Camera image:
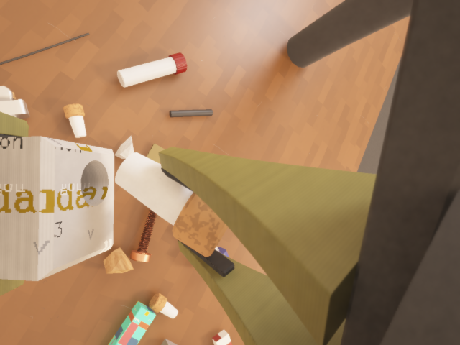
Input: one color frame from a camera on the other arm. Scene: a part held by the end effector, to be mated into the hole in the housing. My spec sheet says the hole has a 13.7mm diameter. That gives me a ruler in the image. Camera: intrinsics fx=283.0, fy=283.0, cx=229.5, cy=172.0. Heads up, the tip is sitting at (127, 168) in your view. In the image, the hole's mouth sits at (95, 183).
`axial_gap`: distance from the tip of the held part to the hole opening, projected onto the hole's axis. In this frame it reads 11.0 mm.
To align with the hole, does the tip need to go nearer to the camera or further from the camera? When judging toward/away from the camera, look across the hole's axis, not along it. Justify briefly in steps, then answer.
Tip at (127, 168), hole at (95, 183)
Gap along the axis ≈ 11.0 mm
Pushed straight in, it lands at (92, 168)
Its miss has a component of 3.4 px nearer to the camera
Scale that way ≈ 2.05 px/mm
Offset = 3.4 / 2.05 = 1.7 mm
Answer: Further

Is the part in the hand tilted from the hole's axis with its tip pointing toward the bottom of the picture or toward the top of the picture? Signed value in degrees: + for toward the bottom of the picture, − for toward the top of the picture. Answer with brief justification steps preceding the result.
Tip at (127, 168)
30 mm back along its center line: (216, 222)
If it were straight, that would be at (230, 168)
The difference has a component of 55.0 px toward the bottom of the picture
At about 3.6 px/mm, that's 55.0 / 3.6 = 15.3 mm
Its rear end leans asin(15.3 / 30) = 31° that way, so its tip points toward the top of the picture
Answer: -31

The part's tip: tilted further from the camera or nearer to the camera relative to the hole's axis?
Nearer

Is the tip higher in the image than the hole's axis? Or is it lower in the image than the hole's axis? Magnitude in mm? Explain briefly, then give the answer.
Tip at (127, 168), hole at (95, 183)
Gap along the axis ≈ 11.0 mm
Pushed straight in, it lands at (92, 168)
Its miss has a component of 14.9 px toward the top of the picture
Scale that way ≈ 3.37 px/mm
Offset = 14.9 / 3.37 = 4.4 mm
Answer: Higher, 4.4 mm
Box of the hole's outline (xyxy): [80, 160, 108, 206]
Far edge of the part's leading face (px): (135, 168)
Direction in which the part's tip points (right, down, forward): [-0.86, -0.51, 0.07]
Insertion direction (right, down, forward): [-0.99, 0.00, 0.13]
